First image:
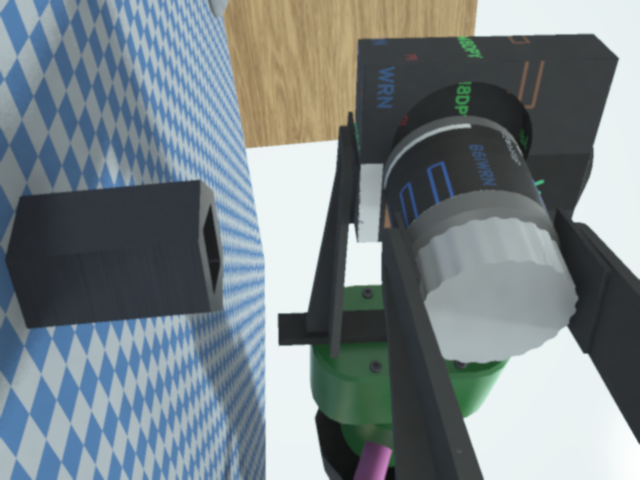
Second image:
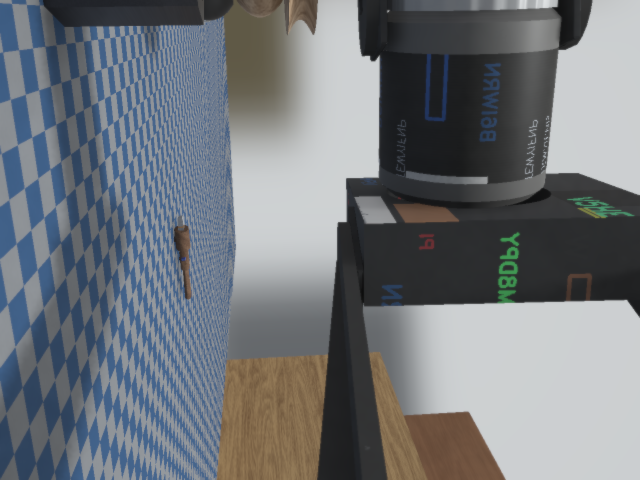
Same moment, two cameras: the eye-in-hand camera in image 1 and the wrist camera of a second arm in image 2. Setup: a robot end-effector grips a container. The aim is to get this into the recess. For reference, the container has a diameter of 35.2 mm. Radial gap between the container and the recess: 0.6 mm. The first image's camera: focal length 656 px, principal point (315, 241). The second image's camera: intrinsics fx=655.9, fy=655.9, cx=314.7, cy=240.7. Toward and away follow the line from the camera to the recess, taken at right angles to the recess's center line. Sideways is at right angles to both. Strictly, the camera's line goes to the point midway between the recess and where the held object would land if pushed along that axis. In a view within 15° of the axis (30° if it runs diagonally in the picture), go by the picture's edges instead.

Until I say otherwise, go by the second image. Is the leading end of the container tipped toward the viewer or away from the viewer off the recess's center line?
Away

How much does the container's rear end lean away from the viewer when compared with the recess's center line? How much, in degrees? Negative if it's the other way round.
-6

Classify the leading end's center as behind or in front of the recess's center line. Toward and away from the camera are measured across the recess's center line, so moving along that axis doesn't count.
In front

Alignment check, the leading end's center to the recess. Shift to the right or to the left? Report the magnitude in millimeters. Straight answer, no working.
Right, 1.7 mm
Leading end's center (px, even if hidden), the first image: (449, 168)
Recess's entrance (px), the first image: (461, 148)
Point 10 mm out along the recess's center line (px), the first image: (470, 168)
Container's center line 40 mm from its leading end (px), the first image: (485, 283)
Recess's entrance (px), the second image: (466, 191)
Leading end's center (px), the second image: (459, 186)
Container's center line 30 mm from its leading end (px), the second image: (466, 44)
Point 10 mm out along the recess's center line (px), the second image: (468, 146)
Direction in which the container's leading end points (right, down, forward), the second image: [0.02, 0.94, 0.35]
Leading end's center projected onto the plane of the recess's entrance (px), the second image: (458, 195)
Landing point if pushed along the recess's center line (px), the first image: (448, 164)

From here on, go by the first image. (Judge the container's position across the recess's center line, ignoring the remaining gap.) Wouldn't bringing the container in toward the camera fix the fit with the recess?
Yes

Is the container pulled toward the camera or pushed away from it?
pushed
